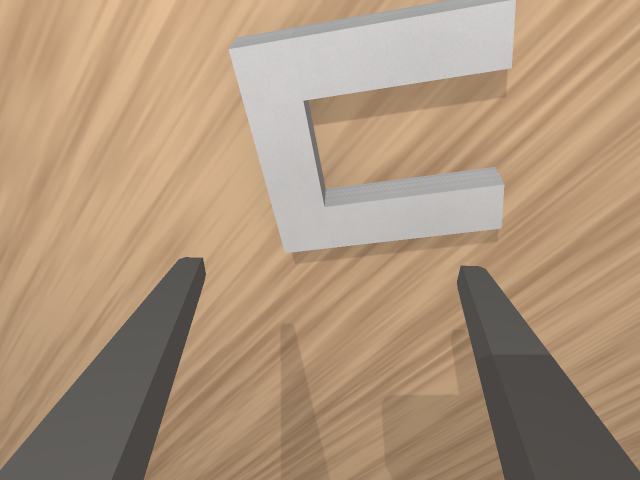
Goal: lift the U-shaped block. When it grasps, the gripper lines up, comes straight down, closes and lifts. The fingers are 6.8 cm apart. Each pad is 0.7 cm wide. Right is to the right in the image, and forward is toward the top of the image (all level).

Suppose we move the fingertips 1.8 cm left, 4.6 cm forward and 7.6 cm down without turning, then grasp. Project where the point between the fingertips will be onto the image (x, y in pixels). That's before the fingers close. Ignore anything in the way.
(282, 17)

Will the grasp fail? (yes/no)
yes

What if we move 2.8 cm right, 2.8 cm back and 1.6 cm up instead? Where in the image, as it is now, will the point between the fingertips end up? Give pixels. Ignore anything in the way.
(428, 386)

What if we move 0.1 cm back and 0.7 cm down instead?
(331, 255)

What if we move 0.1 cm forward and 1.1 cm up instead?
(330, 296)

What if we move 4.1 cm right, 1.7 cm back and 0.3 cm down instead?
(470, 310)
